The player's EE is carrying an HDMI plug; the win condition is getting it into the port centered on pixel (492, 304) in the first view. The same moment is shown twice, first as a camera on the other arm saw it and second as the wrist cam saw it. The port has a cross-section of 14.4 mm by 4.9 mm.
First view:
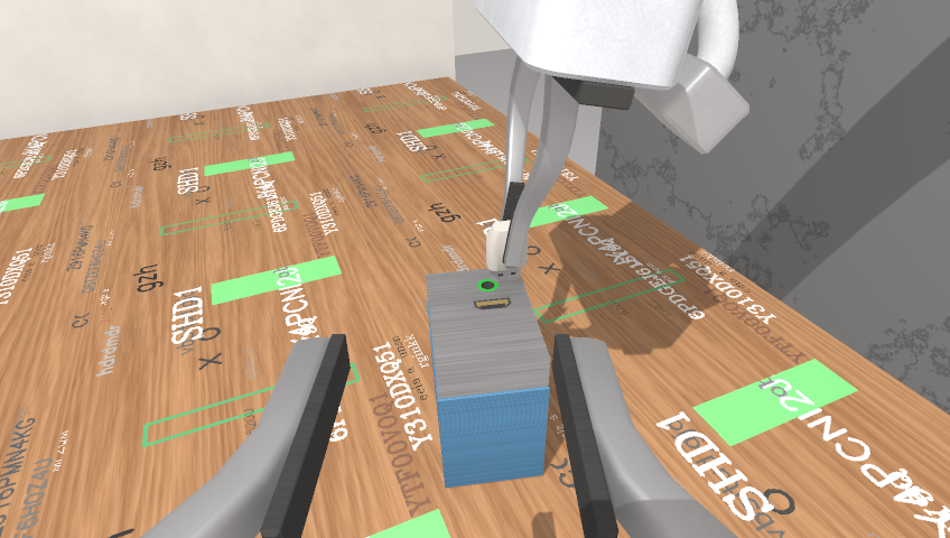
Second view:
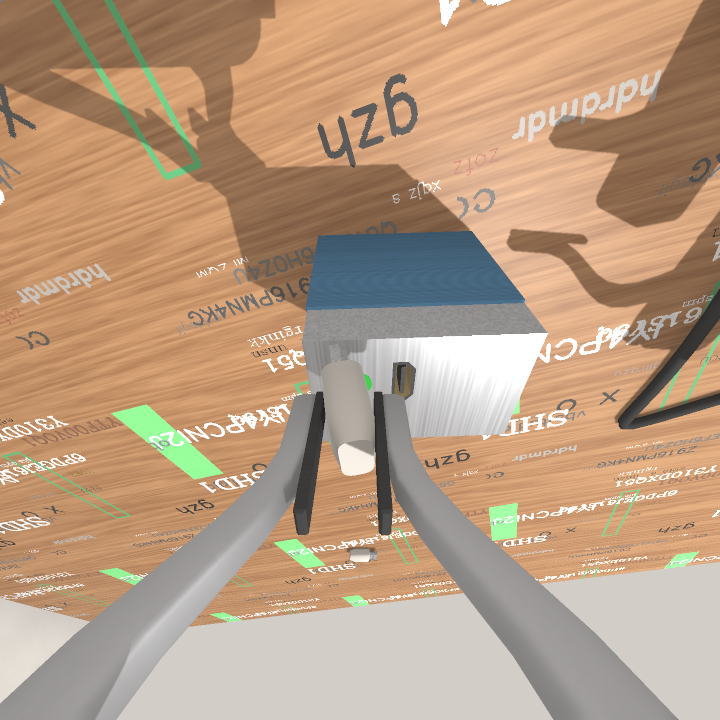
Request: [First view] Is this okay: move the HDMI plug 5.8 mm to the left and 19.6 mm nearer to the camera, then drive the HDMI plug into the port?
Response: Not yet. Tilt the HDMI plug's tail end 7 degrees further from the camera, pivoting on its tip. Roll it 3 degrees clockwise, as seen from its tail end. Then make that move, and guide it straight in.
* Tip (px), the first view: (505, 277)
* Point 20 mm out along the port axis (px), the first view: (492, 266)
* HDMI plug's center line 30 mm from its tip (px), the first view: (507, 226)
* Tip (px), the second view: (340, 362)
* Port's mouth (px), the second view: (403, 382)
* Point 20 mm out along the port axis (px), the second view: (413, 438)
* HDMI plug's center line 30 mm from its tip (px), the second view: (356, 456)
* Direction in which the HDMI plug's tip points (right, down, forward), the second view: [-0.17, -0.64, 0.75]
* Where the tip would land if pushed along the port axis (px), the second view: (340, 361)
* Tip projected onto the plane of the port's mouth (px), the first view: (505, 278)

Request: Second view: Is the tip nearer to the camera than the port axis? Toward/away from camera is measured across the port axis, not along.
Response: Yes

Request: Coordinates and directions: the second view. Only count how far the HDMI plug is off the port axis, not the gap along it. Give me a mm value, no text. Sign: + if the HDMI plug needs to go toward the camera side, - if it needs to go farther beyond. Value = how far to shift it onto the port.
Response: -10.2
